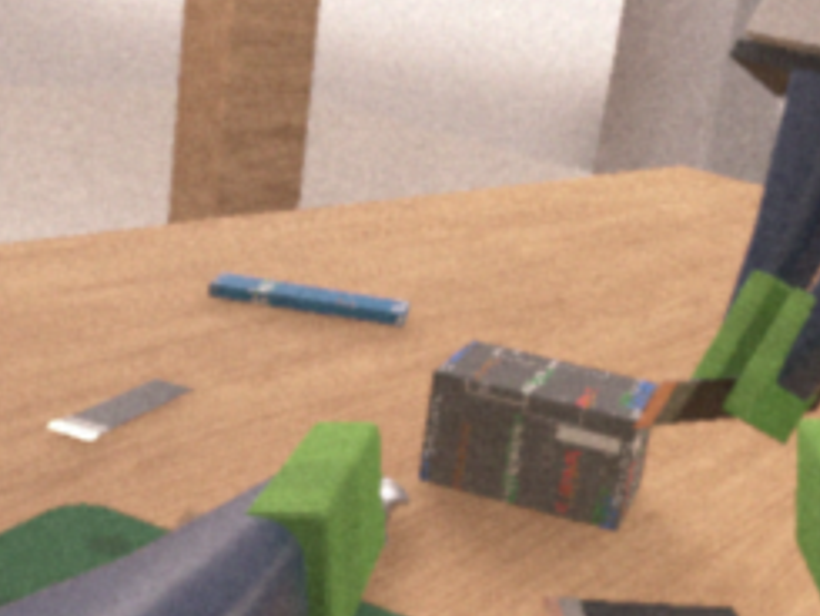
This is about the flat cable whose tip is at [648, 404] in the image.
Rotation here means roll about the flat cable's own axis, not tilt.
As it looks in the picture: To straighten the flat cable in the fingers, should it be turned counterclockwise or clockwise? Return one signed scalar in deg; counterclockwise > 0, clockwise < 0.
27
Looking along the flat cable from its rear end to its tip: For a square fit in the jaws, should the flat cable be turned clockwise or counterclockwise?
Clockwise
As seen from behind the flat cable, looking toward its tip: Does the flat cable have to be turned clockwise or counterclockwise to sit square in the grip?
Clockwise
